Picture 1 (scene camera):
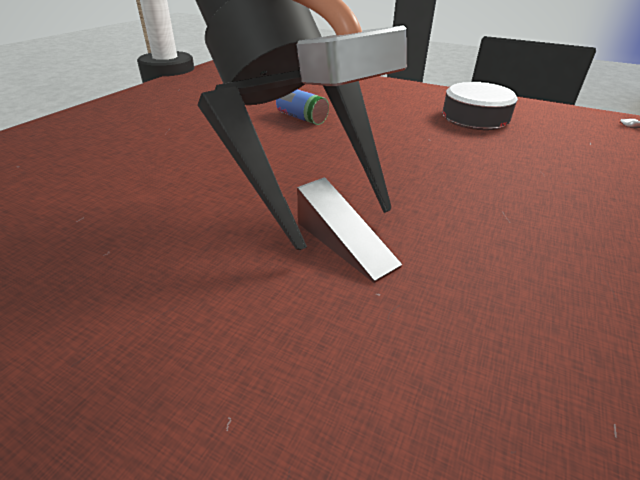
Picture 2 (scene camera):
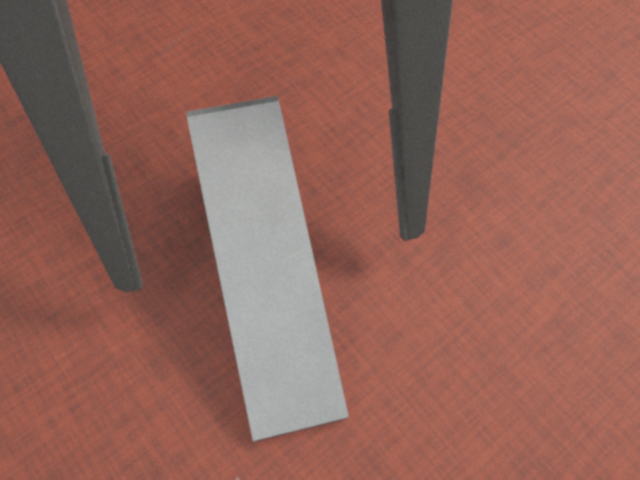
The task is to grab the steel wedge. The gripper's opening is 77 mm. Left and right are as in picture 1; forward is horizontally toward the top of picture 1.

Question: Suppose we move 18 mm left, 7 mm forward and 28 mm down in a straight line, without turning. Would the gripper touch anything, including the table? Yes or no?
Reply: Yes
